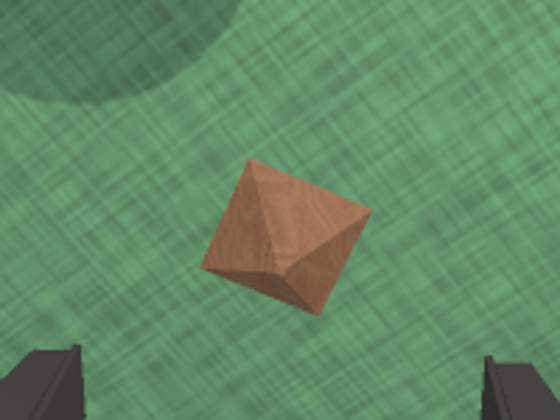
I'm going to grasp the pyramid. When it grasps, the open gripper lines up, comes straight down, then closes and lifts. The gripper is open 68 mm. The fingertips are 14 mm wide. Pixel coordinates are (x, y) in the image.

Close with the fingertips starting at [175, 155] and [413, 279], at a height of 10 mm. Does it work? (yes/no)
no
